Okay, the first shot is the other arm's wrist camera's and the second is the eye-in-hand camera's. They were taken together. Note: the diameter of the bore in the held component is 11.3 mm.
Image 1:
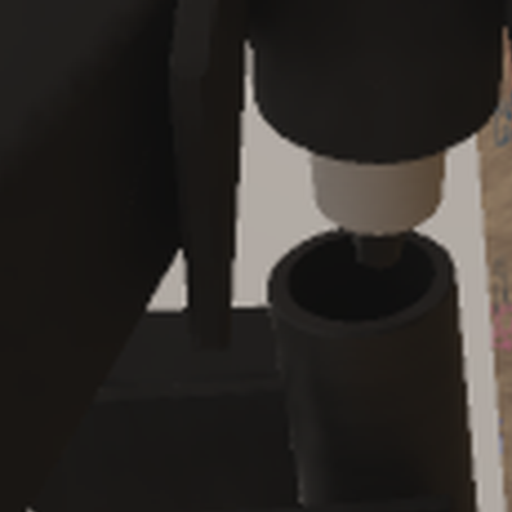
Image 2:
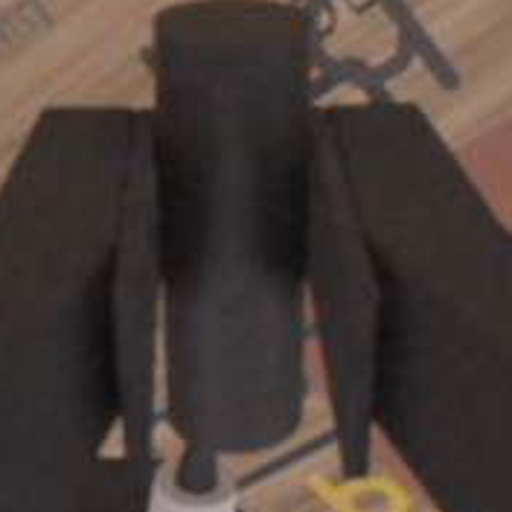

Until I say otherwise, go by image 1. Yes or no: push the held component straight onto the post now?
No. Swing the held component's tail end 4.7 deg to the left and 7.0 deg further from the camera, pivoting on its leading end. Shift the held component 1.4 mm to the right and 3.1 mm nearer to the camera. Then push it straight on.
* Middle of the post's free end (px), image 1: (379, 254)
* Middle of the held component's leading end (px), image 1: (360, 276)
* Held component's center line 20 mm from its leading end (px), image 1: (385, 468)
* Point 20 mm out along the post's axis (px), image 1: (381, 435)
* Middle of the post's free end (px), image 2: (201, 440)
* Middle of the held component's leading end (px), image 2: (235, 415)
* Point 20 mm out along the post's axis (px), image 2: (221, 291)
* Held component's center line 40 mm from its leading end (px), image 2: (232, 53)
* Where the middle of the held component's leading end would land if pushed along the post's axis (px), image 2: (229, 450)
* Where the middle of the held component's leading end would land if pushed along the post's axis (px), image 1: (359, 226)

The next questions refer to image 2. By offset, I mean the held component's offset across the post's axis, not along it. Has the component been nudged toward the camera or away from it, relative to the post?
Toward it

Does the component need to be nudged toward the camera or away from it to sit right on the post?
Away from it
